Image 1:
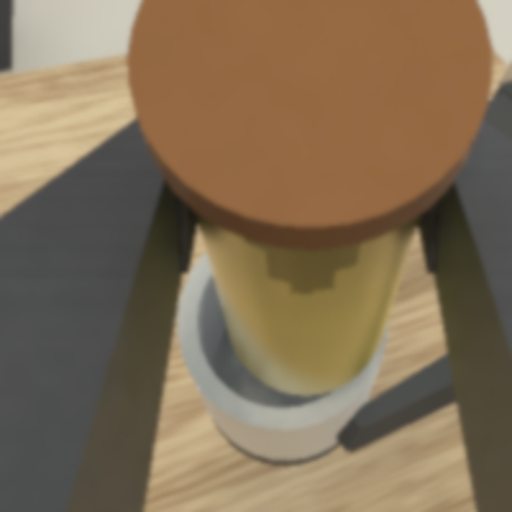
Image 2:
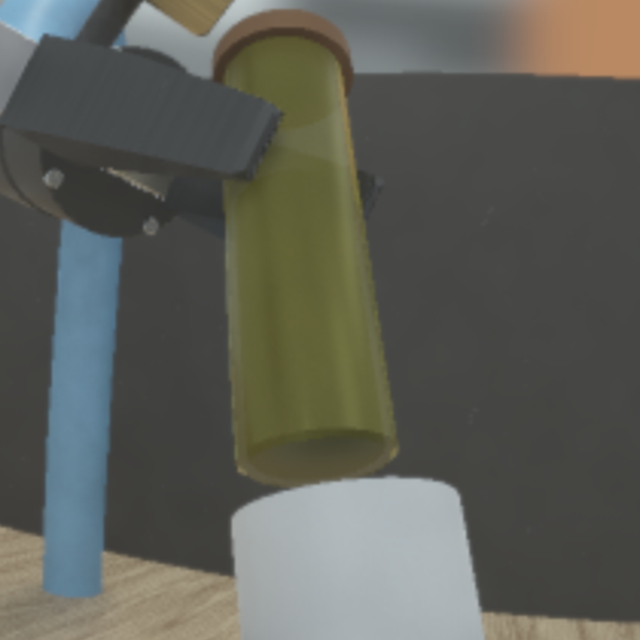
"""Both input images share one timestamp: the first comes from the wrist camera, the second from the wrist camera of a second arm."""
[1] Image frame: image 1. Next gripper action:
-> Move the held sample tube 4.1 mm to the left. Then push it straight in.
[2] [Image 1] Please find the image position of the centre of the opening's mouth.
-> (283, 317)
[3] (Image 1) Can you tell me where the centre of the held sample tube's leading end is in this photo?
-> (306, 313)
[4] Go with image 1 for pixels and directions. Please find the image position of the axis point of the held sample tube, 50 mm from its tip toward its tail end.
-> (307, 218)
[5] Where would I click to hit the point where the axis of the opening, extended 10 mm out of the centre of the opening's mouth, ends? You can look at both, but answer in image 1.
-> (282, 303)
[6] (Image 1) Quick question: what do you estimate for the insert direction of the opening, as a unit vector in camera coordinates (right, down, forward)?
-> [0.00, 0.48, 0.88]
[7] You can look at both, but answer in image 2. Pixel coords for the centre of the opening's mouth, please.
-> (345, 514)
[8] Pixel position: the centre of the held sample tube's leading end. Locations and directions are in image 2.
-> (317, 464)
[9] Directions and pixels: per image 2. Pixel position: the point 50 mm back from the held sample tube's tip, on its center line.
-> (293, 219)
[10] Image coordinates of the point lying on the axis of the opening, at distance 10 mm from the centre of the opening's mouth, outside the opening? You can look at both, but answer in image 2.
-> (338, 457)
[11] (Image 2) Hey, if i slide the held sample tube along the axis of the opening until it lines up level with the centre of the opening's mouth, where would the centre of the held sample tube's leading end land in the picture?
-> (323, 513)
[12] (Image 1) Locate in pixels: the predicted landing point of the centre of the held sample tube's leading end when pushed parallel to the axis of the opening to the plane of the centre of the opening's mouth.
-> (305, 325)
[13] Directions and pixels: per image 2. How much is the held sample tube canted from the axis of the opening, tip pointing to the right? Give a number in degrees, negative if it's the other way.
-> 0
